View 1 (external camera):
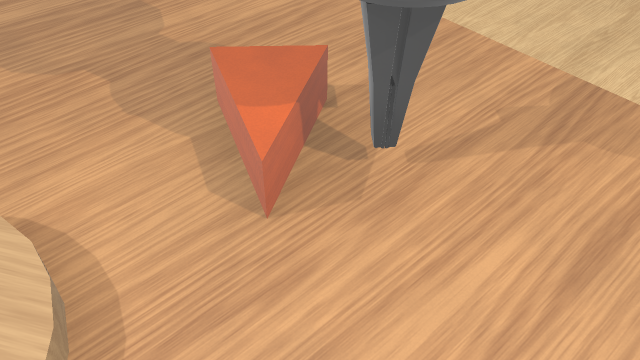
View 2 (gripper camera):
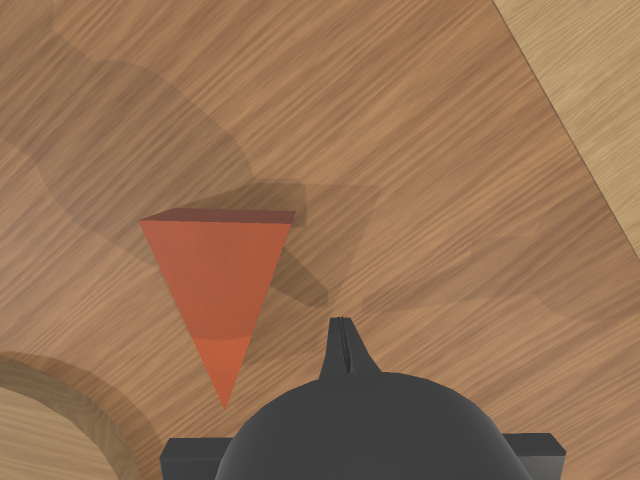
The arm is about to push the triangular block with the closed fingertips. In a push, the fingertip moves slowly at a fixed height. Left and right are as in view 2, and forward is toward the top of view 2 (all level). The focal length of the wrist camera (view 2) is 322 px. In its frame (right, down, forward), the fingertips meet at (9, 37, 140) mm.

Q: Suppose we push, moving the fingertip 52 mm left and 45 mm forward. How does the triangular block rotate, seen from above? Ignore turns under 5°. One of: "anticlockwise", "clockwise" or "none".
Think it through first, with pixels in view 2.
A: The push goes from (340, 325) to (211, 223).
In view 2, it goes mostly left.
The center of mass is at (228, 277).
The push's line passes above the center of mass.
Pushing left, above the center of mass, turns it counterclockwise.
Answer: anticlockwise

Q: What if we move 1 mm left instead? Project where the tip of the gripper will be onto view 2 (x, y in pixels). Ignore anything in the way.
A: (338, 325)
